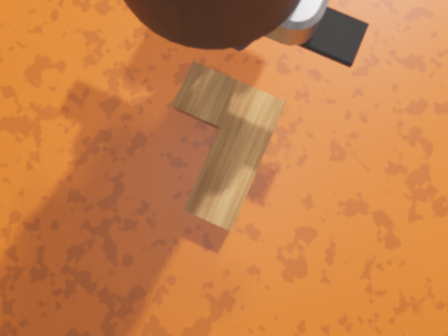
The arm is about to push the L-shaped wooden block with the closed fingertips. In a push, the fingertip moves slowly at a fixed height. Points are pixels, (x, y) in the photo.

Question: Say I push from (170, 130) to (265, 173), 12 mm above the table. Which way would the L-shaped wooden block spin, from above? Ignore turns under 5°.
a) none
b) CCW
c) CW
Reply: b
